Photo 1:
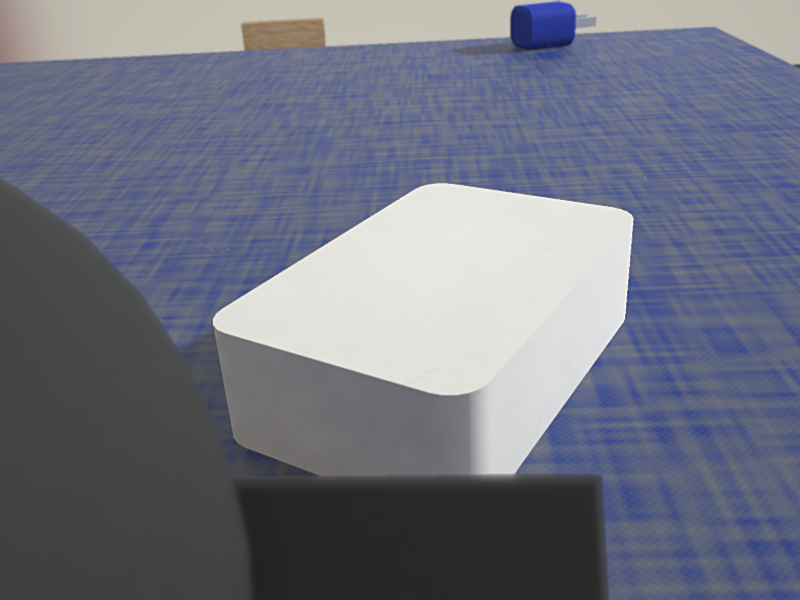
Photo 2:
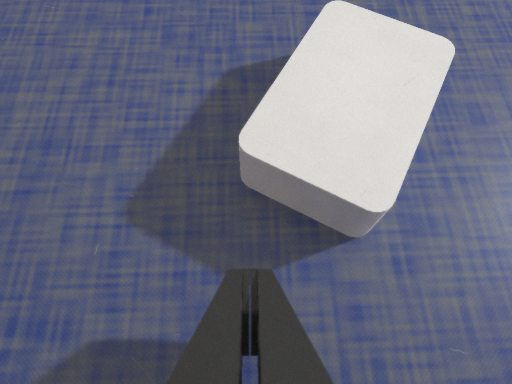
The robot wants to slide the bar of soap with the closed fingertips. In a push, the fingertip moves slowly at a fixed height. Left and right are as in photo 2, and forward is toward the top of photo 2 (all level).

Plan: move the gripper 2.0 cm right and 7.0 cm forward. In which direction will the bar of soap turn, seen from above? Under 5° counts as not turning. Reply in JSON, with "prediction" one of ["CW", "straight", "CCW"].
{"prediction": "CW"}

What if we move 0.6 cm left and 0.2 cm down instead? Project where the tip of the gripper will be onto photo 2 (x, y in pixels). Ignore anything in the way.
(230, 290)
